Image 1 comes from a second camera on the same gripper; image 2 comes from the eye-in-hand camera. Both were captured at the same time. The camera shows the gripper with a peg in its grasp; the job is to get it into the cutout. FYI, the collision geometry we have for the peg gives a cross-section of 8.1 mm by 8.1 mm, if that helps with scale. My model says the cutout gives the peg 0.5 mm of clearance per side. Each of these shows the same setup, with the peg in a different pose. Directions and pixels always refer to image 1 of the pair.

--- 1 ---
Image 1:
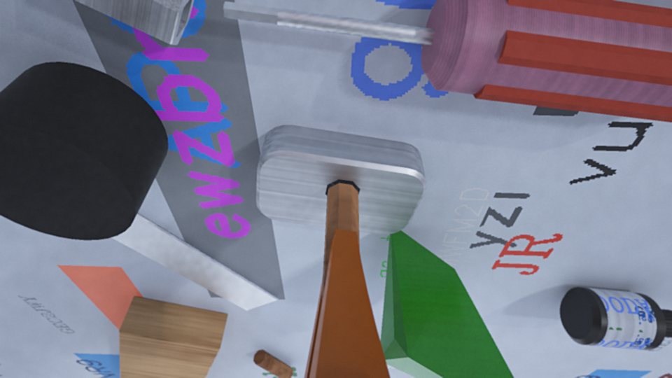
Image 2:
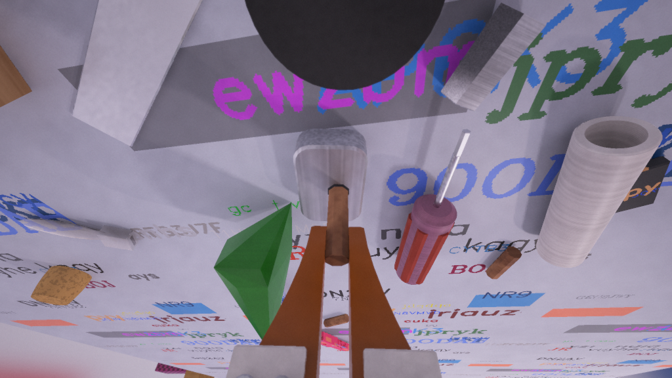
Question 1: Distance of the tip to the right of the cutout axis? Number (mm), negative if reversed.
0.0
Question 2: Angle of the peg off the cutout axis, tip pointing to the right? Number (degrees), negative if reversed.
0
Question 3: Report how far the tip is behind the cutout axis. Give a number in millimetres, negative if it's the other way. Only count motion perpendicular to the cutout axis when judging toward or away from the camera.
0.0
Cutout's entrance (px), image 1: (342, 191)
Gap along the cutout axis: 0.6 mm

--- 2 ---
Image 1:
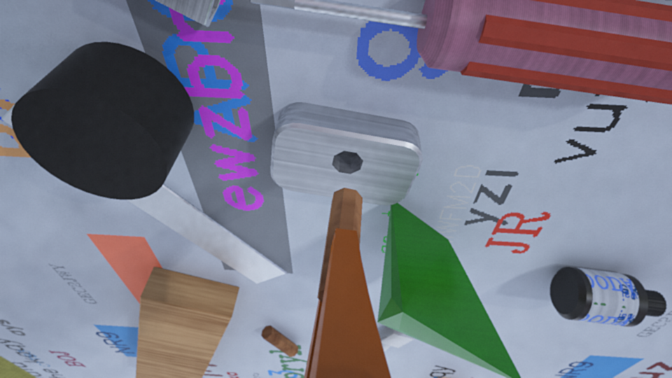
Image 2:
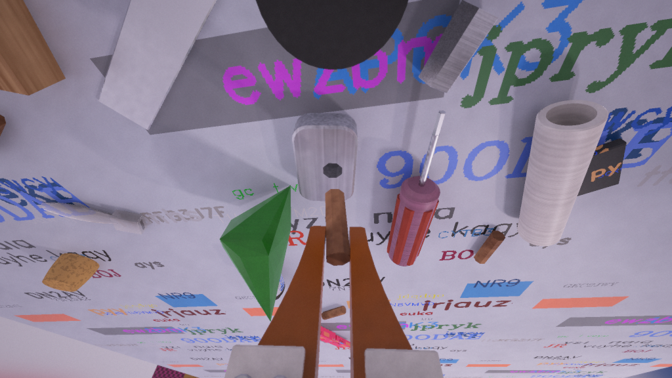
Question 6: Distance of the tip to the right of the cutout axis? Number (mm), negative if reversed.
0.4
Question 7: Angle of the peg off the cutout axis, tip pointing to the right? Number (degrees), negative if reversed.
2
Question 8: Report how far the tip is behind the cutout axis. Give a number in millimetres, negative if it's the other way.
-1.3
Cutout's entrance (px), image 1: (347, 162)
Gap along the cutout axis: 16.3 mm

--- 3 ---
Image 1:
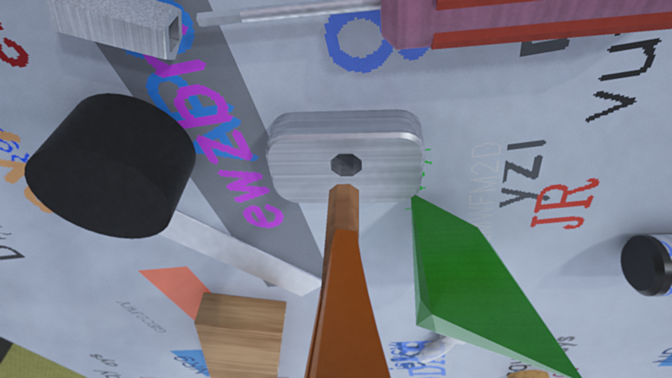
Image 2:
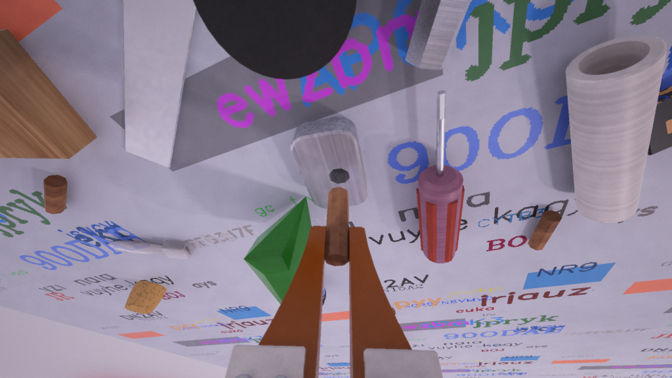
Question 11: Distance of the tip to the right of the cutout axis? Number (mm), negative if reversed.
-0.2
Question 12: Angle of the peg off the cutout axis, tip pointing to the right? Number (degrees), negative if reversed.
0
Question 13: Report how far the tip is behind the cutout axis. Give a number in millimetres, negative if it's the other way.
0.0
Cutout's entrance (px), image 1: (346, 165)
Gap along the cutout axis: 11.3 mm
